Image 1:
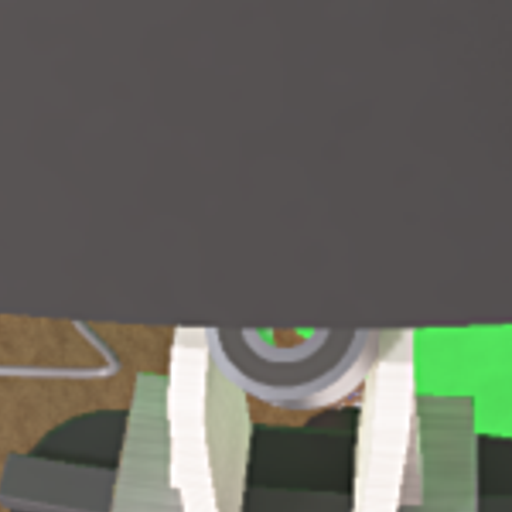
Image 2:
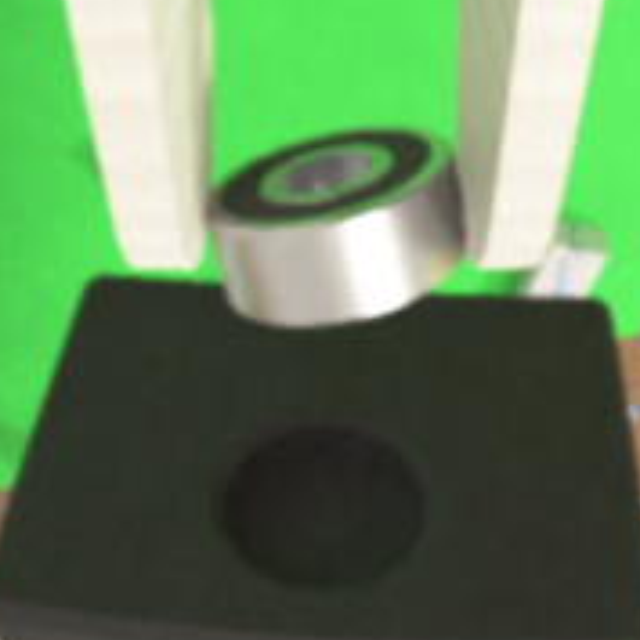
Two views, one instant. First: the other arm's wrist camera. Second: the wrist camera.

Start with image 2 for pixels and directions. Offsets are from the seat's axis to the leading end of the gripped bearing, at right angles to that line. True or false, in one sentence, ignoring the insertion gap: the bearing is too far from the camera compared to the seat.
True, it is too far from the camera.

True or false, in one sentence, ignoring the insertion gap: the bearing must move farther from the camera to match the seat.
False, it must not move farther from the camera.

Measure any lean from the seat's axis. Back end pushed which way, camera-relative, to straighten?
Toward the camera.

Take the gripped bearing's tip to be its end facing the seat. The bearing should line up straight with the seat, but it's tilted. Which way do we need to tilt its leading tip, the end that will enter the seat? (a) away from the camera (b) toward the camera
a

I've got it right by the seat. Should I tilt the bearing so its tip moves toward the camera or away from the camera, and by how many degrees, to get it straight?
Tip away from the camera, 17°

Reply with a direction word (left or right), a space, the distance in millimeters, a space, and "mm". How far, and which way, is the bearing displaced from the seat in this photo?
right 2 mm

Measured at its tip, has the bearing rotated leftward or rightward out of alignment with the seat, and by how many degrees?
Rightward, 13°

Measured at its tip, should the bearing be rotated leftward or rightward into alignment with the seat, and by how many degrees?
Leftward, 13°

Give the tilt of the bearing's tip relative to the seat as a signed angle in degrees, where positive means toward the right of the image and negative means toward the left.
+13°
